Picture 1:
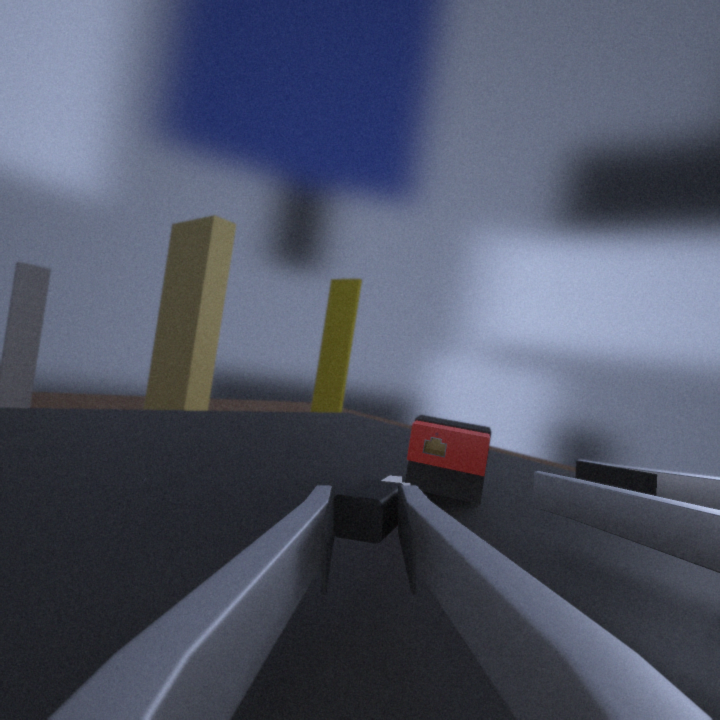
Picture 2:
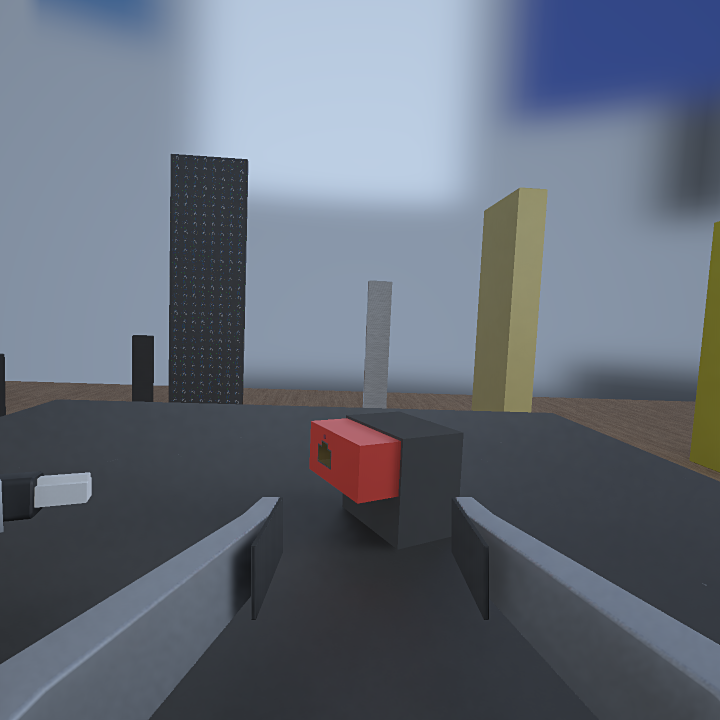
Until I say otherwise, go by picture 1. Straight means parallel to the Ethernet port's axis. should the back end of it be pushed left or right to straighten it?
right
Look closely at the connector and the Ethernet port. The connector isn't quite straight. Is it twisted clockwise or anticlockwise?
anticlockwise
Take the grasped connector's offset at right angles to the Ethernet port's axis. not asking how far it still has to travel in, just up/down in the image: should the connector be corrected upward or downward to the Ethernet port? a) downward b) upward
b
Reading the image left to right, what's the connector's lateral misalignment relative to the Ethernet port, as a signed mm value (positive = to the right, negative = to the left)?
-7 mm
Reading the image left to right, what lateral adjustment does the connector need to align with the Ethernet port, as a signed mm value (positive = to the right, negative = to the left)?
+7 mm
